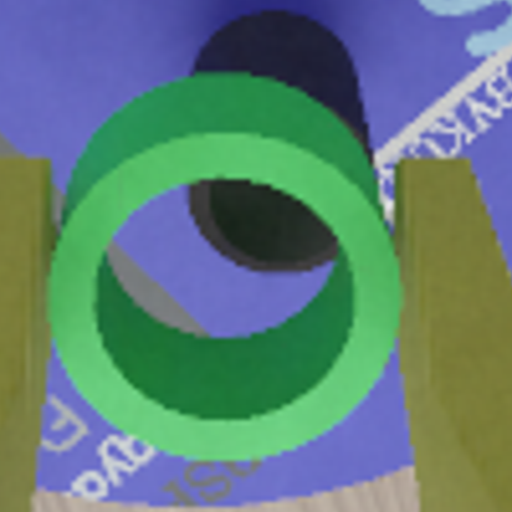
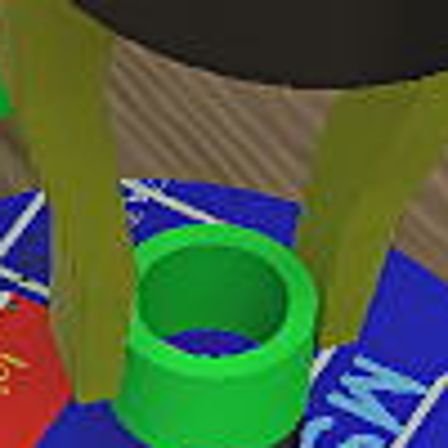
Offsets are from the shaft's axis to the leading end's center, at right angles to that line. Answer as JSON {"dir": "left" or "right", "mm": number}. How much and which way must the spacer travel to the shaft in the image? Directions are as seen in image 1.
{"dir": "right", "mm": 5.2}

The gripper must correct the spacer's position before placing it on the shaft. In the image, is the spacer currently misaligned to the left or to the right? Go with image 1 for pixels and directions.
To the left

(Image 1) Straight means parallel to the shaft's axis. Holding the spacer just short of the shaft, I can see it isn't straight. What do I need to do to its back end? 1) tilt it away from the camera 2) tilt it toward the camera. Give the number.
1

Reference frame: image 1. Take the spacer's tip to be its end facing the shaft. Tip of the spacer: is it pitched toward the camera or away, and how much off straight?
Away, 4°

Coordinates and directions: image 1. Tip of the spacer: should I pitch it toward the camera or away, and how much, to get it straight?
Toward, 4°
